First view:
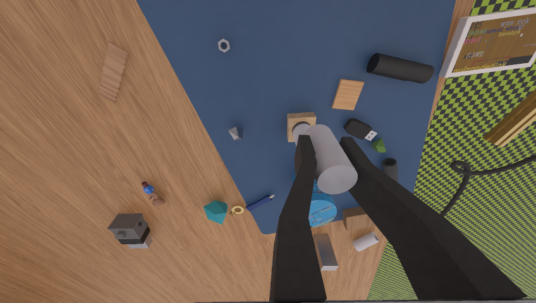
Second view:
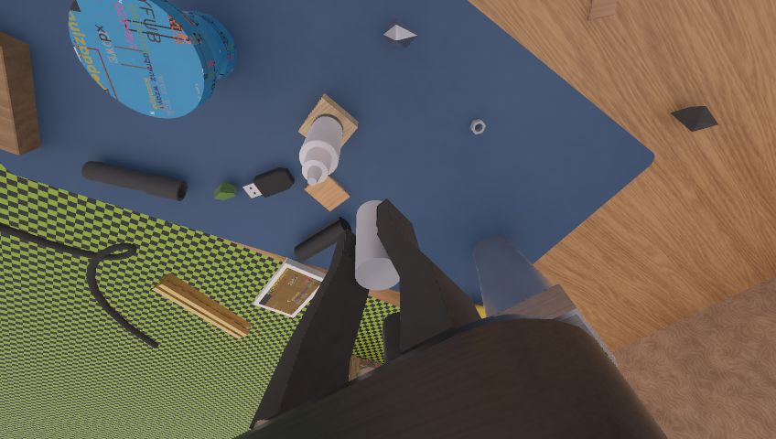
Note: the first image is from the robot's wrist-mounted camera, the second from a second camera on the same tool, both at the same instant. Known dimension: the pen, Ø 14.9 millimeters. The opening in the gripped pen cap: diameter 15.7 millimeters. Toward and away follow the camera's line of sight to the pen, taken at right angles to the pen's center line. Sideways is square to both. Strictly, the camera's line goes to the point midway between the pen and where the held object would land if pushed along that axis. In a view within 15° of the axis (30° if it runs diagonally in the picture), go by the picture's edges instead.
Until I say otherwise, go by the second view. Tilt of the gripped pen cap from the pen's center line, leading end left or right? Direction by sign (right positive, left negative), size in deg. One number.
0
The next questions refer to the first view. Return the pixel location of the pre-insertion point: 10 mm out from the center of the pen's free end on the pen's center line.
(322, 183)
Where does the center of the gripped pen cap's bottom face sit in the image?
(317, 137)
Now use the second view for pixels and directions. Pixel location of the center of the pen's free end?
(312, 181)
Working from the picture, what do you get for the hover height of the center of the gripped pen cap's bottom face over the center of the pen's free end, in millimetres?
2 mm
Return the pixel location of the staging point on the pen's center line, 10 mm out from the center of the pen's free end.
(308, 192)
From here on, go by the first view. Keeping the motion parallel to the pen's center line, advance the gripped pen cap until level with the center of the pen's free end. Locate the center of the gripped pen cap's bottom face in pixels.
(316, 135)
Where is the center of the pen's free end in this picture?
(318, 174)
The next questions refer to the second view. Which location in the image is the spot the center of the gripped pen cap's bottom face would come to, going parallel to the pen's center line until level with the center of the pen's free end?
(374, 213)
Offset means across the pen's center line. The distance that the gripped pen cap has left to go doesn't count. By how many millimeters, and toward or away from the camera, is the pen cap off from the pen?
15 mm away from the camera.
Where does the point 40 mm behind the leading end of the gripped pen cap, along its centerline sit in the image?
(378, 270)
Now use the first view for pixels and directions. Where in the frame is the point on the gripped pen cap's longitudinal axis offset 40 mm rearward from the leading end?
(335, 177)
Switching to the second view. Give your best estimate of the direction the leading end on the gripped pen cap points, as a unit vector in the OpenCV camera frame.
[-0.08, -0.59, 0.80]
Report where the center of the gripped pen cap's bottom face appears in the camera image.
(374, 215)
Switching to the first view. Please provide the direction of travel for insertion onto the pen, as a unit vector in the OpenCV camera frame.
[-0.03, -0.57, 0.82]
